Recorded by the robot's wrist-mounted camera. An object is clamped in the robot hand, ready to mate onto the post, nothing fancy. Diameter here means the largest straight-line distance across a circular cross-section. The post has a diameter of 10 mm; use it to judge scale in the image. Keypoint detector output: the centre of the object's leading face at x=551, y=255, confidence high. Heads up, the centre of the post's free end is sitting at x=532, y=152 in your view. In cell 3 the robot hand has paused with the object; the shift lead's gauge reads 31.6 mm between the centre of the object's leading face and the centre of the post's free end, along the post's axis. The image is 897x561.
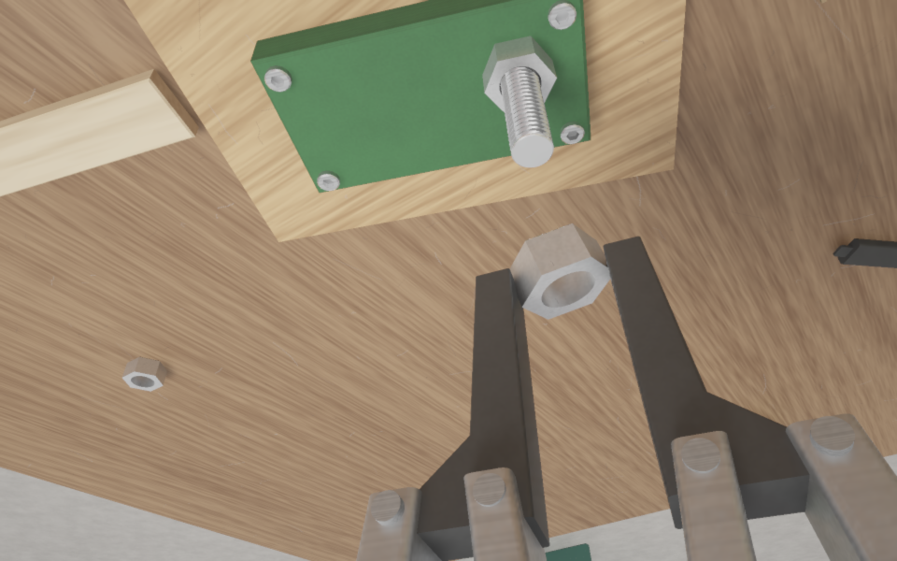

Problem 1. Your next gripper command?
Tilt the object's rear end 14° left and 6° closer to the camera, pivoting on its leading end. Then push it straight on.

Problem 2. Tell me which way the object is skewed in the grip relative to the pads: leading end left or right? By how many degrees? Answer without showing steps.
Left, 13°

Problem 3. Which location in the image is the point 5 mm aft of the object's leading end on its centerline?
x=561, y=275

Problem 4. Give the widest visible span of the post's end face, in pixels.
43 px

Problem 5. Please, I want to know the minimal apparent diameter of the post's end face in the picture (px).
33 px

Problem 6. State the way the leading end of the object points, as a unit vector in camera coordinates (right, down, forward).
[-0.29, -0.77, 0.57]

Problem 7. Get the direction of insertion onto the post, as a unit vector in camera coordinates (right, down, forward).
[-0.03, -0.77, 0.64]

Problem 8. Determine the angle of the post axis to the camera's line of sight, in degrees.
40°

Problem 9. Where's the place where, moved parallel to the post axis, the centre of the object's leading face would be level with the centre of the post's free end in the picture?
x=532, y=152
